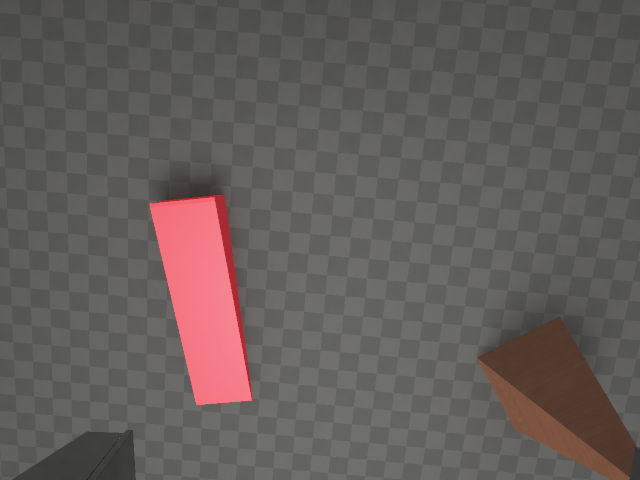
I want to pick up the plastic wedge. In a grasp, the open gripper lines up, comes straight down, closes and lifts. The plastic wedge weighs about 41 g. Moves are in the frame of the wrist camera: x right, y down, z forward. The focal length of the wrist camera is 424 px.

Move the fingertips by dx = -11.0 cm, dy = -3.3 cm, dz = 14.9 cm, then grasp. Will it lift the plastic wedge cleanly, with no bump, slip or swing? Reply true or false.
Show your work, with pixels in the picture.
Open fingertips: (50, 253) and (210, 257)
Their height above the table: 1.2 cm
Way in: a finger hits the plastic wedge at (208, 246).
Answer: false

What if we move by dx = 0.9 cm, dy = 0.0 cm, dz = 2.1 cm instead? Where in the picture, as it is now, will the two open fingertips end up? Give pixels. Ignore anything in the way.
(215, 416) and (599, 429)

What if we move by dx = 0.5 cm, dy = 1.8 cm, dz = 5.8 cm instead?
(232, 424) and (507, 433)
